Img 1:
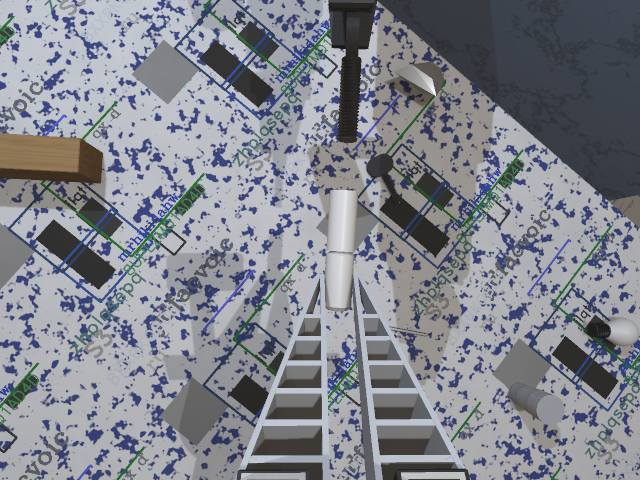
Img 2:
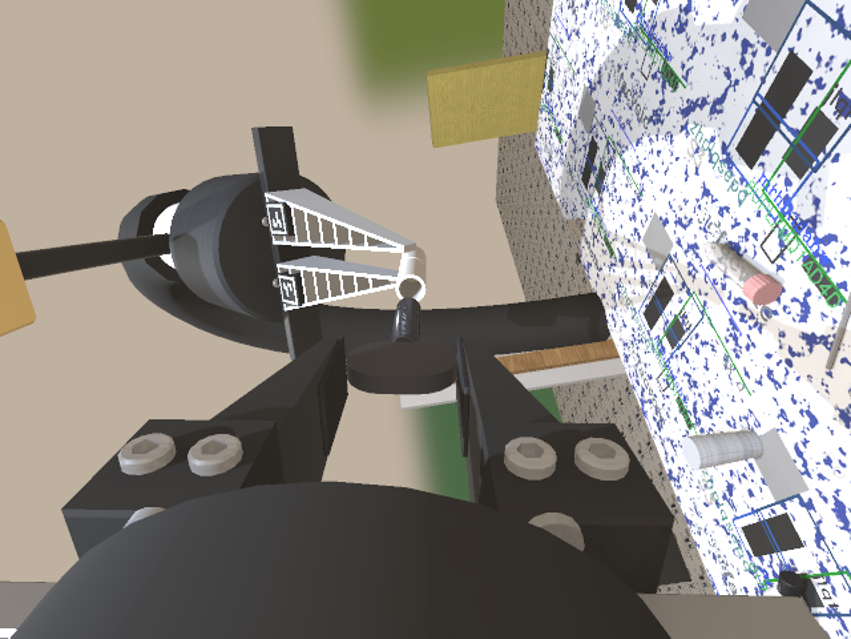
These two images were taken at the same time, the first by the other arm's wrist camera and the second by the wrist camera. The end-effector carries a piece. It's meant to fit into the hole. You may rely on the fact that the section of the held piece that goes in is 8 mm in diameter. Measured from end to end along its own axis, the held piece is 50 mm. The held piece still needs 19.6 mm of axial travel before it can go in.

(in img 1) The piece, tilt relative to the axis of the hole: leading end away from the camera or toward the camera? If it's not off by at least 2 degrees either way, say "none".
none
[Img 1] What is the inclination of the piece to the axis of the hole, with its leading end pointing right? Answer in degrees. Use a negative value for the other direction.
0
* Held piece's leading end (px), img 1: (347, 140)
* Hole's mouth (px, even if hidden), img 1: (344, 191)
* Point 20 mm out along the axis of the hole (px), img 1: (347, 139)
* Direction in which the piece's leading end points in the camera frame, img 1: [-0.06, 1.00, 0.01]
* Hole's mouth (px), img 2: (410, 289)
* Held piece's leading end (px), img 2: (408, 308)
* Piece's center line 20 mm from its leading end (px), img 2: (405, 333)
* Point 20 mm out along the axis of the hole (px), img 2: (408, 308)
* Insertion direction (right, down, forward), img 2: [0.02, -0.37, 0.93]
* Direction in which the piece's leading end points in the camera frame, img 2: [0.03, -0.36, 0.93]
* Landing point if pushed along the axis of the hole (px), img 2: (410, 289)
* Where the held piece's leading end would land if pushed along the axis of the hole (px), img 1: (344, 191)
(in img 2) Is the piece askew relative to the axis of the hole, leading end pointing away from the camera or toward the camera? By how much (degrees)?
0 degrees
